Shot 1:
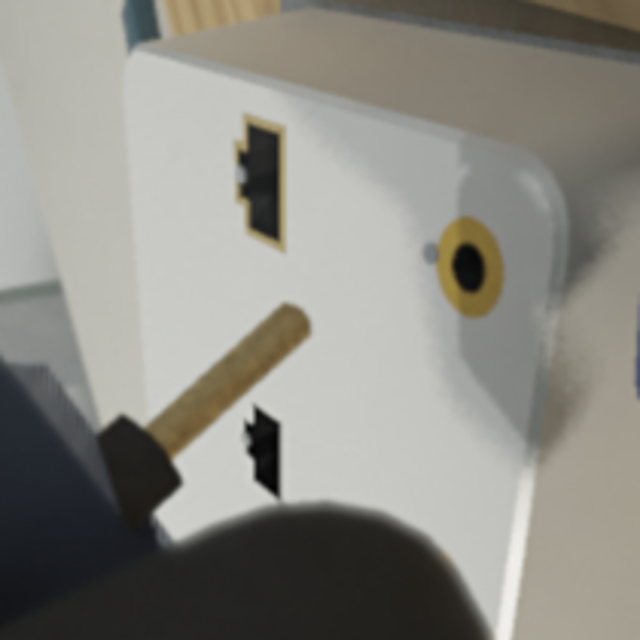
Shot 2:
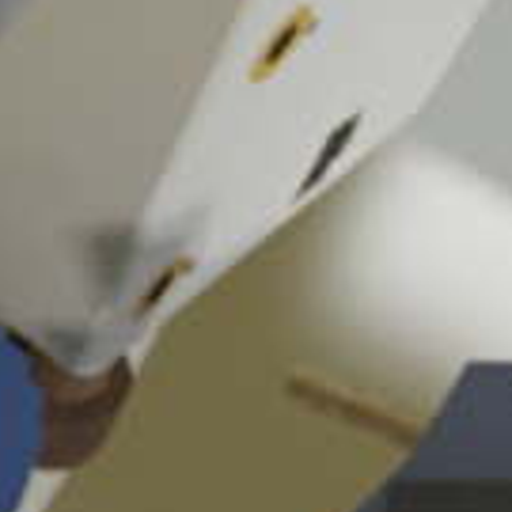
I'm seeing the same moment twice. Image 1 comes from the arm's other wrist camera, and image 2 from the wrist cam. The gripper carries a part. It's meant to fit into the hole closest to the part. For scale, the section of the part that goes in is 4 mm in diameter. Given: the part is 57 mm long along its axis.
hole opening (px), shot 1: [468, 268]
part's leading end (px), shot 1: [300, 315]
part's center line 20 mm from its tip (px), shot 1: [134, 465]
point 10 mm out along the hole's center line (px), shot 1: [376, 295]
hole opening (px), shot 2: [159, 288]
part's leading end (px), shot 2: [294, 380]
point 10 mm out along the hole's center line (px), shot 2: [234, 345]
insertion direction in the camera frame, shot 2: [-0.79, -0.61, -0.02]
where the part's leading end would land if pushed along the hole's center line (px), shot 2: [165, 282]
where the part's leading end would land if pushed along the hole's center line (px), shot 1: [461, 268]

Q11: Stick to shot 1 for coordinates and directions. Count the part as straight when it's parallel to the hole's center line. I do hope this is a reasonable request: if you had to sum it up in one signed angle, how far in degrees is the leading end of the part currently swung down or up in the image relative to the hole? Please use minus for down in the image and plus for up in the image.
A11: +25°

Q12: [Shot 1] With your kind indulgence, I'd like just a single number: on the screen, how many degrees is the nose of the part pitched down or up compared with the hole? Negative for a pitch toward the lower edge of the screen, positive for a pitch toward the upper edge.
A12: +25°

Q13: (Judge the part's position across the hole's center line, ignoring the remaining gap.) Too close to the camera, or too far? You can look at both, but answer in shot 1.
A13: Too far.

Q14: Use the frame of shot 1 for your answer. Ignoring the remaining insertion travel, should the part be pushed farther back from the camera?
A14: No.

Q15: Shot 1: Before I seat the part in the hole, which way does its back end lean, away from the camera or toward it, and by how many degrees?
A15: Away from the camera, by 6 degrees.

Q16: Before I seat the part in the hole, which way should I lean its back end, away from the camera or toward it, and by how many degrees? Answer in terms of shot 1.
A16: Toward the camera, by 6 degrees.

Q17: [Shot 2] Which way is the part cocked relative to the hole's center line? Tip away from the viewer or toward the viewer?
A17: away

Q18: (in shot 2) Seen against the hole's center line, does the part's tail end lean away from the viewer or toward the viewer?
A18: toward
